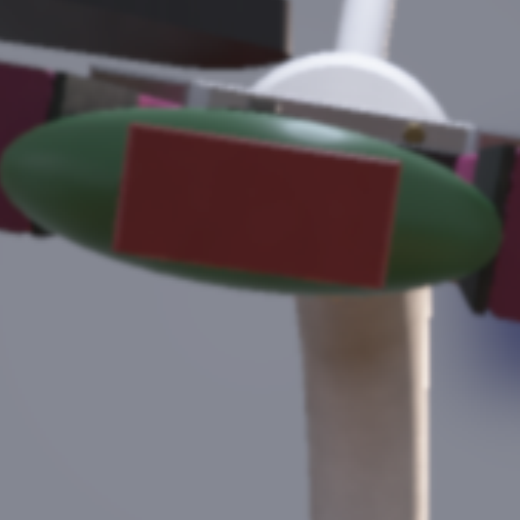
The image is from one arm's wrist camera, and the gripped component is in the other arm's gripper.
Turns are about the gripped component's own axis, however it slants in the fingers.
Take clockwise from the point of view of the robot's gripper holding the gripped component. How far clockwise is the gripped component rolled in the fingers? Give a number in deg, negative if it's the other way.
2
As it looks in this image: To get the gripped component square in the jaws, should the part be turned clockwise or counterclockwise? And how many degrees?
2° clockwise
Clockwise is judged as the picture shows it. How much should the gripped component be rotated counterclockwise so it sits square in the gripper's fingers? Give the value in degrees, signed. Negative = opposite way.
-2
